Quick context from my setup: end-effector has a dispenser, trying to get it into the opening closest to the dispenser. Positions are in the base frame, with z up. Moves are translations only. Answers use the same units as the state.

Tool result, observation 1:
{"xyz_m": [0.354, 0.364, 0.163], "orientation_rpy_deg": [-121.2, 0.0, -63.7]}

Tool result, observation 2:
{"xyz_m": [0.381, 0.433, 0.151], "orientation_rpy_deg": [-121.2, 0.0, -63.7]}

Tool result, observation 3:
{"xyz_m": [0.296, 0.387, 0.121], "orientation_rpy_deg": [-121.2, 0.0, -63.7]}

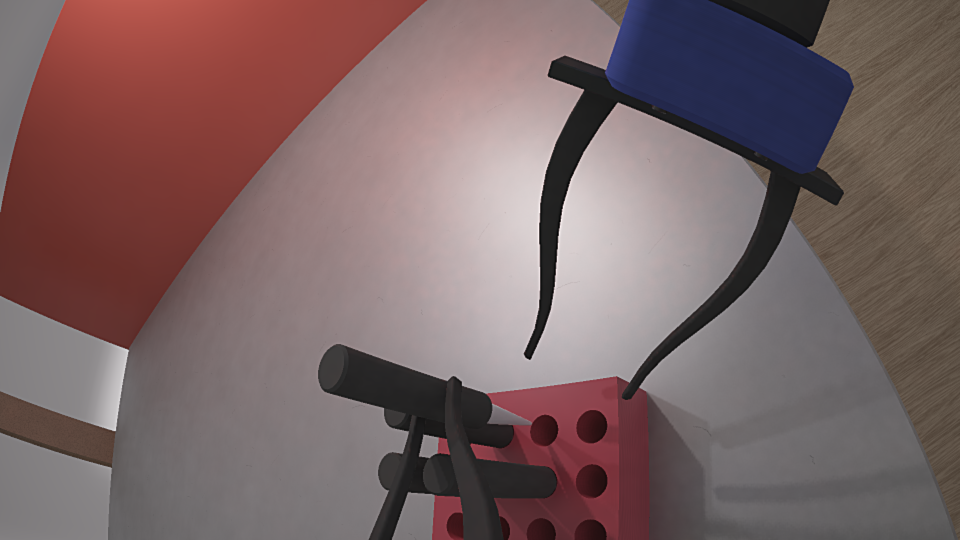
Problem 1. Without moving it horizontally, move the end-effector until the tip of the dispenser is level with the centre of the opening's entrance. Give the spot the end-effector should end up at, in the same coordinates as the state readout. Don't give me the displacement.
[0.296, 0.387, 0.112]
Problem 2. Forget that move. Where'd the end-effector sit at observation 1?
[0.354, 0.364, 0.163]
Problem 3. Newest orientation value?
[-121.2, 0.0, -63.7]
